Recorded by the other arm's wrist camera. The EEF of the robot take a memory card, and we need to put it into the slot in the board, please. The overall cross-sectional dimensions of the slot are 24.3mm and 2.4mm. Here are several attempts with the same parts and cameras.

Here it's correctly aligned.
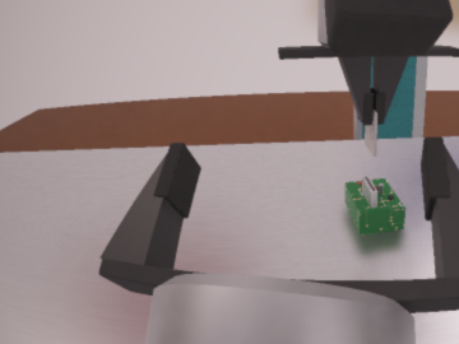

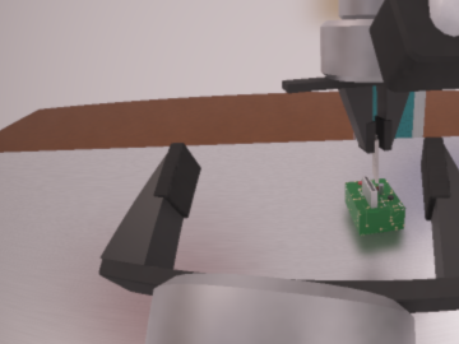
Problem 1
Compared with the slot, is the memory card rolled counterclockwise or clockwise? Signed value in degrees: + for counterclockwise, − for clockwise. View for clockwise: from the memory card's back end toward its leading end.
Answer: -10.1

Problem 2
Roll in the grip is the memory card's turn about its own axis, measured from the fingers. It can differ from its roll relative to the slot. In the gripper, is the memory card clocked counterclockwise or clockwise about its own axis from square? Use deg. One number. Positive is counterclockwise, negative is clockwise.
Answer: -18.4

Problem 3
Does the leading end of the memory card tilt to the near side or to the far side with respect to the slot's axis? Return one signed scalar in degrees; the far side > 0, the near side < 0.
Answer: -3.0
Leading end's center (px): [375, 177]

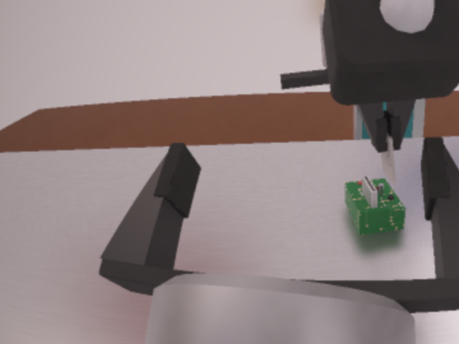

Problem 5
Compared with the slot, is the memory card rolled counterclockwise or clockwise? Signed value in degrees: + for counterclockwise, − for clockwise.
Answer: -1.0

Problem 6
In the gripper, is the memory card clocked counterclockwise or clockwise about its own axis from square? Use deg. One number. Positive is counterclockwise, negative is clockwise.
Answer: 0.0

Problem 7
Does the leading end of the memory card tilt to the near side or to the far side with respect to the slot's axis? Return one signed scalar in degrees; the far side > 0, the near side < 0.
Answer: -0.7
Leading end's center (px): [389, 177]

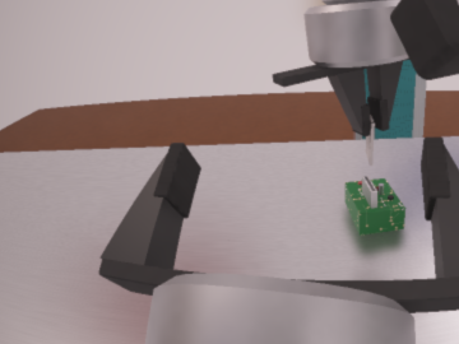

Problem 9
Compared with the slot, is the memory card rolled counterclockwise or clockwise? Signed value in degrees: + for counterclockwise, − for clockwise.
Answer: -7.6

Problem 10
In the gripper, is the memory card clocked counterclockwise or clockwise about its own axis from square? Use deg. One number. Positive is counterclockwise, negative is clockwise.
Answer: -25.5

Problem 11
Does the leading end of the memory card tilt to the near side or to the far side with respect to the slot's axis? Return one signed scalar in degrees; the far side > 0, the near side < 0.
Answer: 2.4
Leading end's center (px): [368, 158]

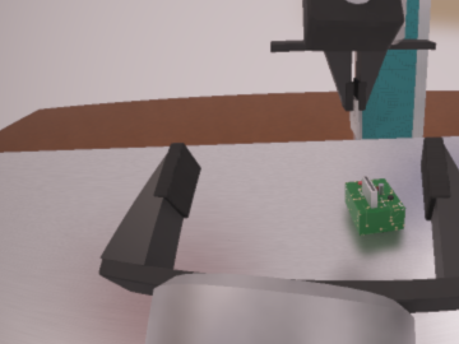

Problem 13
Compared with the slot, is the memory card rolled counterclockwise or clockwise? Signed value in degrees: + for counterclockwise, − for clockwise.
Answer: 0.0

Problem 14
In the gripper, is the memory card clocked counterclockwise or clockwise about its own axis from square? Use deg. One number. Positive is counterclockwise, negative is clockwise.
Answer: 0.2

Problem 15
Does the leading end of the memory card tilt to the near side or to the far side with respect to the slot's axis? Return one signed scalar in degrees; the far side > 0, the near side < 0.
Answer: 5.8
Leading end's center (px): [355, 133]
